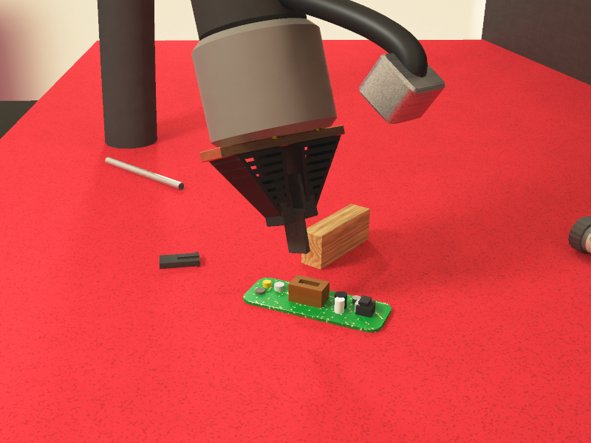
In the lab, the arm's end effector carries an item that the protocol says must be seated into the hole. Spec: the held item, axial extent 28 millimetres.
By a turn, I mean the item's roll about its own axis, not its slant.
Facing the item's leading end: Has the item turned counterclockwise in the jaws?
no

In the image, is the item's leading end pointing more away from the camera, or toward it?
away

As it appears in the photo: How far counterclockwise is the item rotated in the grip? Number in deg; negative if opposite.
17
